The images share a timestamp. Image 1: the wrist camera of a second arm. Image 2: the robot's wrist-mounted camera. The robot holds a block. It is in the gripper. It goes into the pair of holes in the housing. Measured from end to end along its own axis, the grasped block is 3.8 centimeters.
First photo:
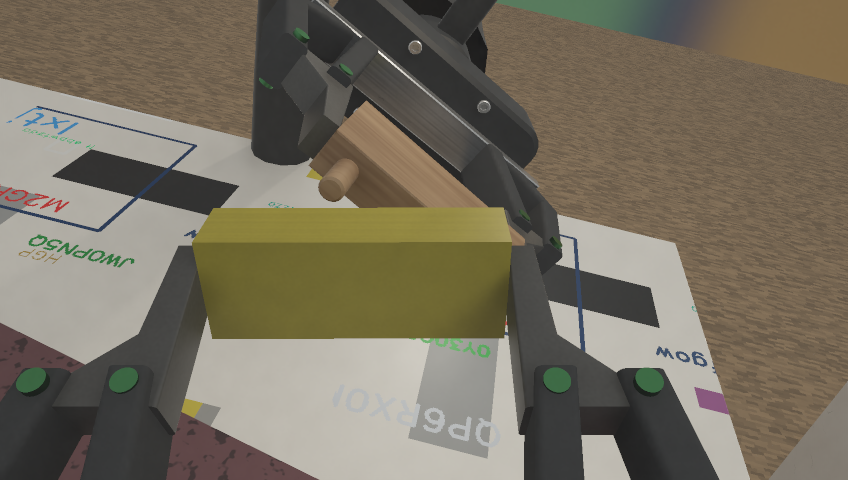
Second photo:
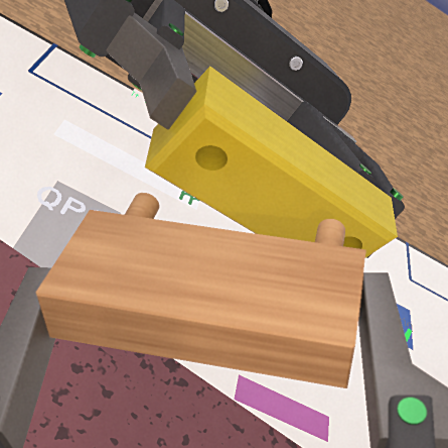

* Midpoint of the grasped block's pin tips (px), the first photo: (403, 251)
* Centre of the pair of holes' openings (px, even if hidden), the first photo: (359, 243)
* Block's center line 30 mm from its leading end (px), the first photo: (428, 197)
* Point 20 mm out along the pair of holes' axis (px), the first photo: (366, 202)
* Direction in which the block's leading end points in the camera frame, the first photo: [-0.20, 0.46, -0.86]
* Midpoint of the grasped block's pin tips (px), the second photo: (237, 214)
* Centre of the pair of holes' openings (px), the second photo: (284, 205)
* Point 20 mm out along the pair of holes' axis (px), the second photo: (284, 269)
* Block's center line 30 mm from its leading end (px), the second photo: (203, 309)
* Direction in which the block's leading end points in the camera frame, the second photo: [0.19, -0.64, 0.74]
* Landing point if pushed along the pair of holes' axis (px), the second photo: (239, 198)
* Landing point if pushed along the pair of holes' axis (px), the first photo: (403, 263)
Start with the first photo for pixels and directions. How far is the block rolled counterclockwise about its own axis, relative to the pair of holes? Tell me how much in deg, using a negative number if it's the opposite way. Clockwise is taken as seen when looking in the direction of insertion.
39.7
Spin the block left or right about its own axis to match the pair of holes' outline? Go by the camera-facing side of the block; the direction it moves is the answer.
Left
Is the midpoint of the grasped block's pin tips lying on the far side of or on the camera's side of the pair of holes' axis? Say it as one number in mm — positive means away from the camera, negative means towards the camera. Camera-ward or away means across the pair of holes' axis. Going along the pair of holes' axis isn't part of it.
4
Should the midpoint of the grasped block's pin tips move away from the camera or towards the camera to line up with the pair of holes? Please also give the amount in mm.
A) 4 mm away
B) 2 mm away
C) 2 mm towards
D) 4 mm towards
D
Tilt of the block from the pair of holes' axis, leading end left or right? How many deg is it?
Left, 11.5 degrees
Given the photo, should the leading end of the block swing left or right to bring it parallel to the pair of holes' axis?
Right
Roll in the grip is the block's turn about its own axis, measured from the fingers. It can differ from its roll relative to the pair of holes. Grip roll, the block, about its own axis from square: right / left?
Left
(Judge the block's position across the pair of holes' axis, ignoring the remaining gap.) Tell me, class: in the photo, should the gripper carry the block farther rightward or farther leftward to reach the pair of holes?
It should carry it farther leftward.
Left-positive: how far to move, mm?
10 mm
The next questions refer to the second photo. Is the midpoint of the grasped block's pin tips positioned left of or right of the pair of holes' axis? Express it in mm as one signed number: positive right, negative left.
-11
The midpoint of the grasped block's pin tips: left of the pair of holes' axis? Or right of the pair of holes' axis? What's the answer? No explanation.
Left
